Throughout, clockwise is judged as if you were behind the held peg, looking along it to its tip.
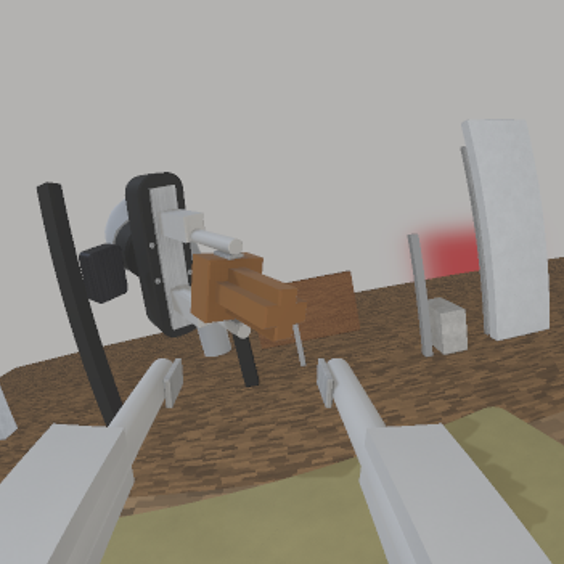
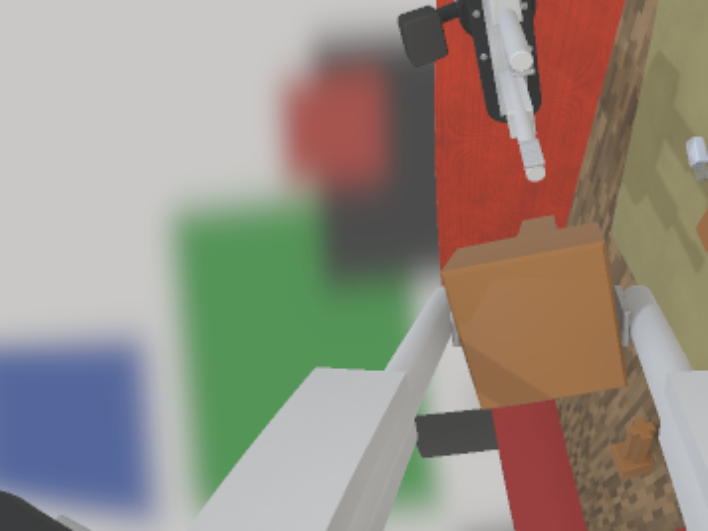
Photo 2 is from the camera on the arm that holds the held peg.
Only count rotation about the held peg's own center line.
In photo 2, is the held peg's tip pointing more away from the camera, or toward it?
away
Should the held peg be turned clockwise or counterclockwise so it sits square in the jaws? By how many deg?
clockwise, 11 degrees
